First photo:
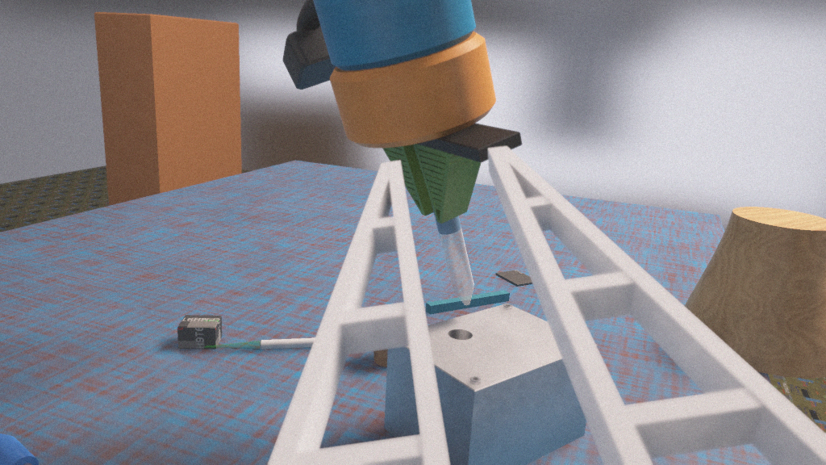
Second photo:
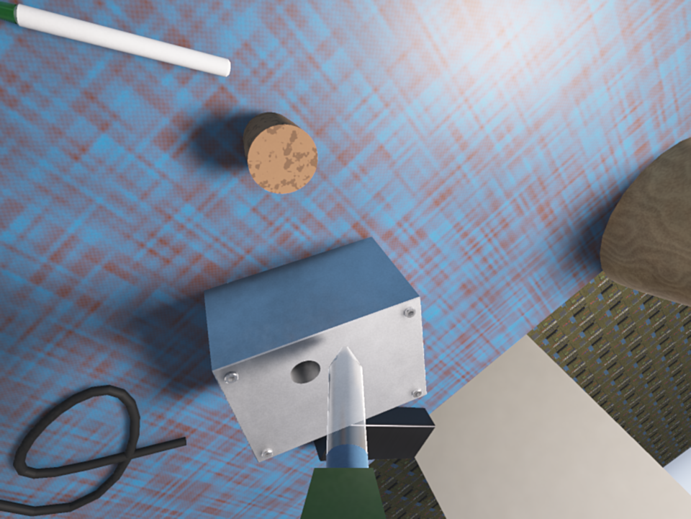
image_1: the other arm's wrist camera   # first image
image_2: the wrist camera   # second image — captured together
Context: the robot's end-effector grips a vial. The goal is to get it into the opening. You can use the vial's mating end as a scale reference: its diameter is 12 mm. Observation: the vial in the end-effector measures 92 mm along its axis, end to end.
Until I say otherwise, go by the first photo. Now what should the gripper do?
Tilt the vial's back end 16 degrees right and 9 degrees farther from the camera, pivoting on its tip. Move the vial 2.3 mm left and 21.5 mm closer to the camera. Then push it straight in.
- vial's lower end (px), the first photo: (467, 303)
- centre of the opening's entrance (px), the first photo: (460, 334)
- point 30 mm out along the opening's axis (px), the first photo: (464, 279)
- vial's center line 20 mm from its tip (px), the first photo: (459, 272)
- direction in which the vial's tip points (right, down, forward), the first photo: [0.23, 0.89, 0.38]
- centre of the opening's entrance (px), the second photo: (305, 372)
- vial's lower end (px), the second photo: (344, 349)
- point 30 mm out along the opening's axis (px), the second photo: (326, 433)
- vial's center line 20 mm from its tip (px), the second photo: (345, 389)
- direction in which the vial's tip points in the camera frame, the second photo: [-0.02, -0.52, 0.86]
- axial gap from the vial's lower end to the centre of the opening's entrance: 8.6 mm
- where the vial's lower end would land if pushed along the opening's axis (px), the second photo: (337, 334)
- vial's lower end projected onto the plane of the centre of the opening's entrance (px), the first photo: (465, 318)

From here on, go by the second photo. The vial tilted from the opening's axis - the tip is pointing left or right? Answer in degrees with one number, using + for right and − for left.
17

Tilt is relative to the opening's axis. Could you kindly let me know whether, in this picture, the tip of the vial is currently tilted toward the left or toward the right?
The tip is tilted toward the right.

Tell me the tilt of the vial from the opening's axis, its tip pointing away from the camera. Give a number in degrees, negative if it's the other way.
6

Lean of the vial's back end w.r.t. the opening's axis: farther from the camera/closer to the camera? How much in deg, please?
6 degrees closer
